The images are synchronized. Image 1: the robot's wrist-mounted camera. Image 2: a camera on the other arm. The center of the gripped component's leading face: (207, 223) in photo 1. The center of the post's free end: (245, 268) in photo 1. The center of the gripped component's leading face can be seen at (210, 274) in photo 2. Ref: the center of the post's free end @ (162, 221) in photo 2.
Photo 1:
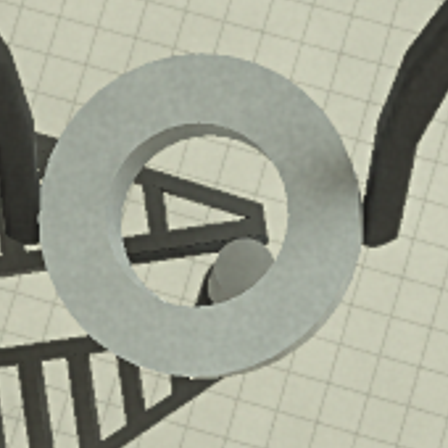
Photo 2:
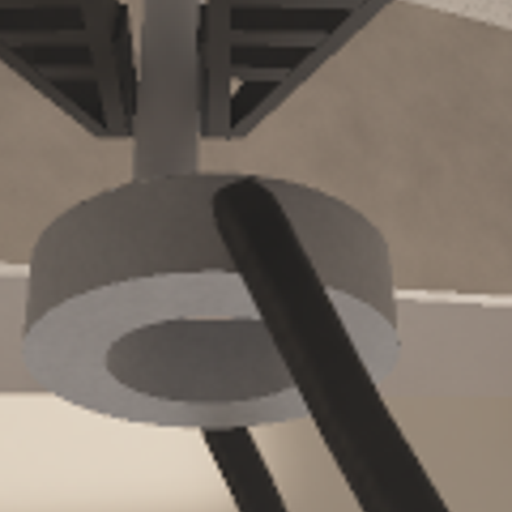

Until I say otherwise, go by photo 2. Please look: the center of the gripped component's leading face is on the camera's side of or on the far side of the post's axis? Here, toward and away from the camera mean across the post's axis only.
camera's side
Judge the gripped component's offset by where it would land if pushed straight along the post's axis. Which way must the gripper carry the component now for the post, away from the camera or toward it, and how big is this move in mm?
Away from the camera, 3.7 mm.
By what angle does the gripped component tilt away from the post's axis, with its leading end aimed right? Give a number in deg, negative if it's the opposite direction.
-2
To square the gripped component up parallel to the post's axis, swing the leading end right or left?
right
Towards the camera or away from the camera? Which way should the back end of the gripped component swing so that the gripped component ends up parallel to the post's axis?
away
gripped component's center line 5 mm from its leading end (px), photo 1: (201, 218)
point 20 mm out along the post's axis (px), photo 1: (253, 254)
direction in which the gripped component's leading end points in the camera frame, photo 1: [0.19, 0.00, 0.98]
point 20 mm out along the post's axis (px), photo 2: (154, 431)
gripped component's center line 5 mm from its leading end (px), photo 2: (211, 325)
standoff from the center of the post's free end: 6.6 mm
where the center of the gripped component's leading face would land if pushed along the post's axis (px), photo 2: (212, 206)
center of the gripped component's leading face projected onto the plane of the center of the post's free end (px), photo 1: (206, 229)
